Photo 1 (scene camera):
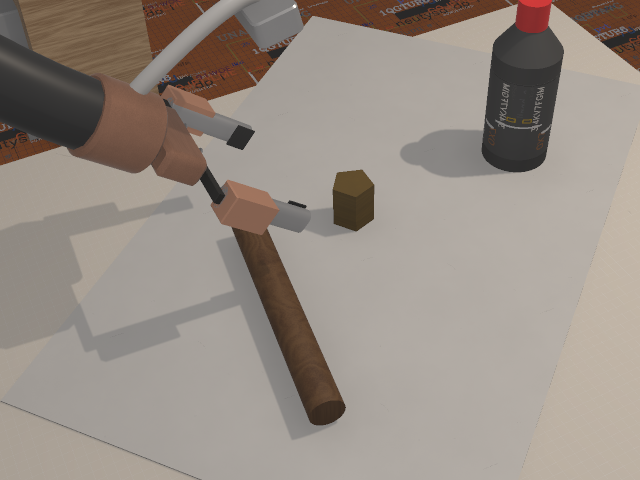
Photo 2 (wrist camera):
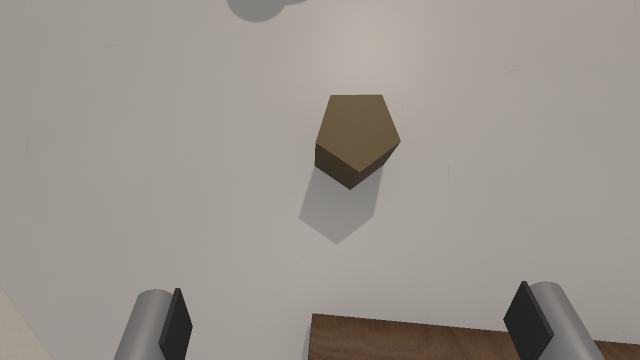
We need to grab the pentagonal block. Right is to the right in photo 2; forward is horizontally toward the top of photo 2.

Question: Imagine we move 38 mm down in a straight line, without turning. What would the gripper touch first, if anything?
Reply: Nothing
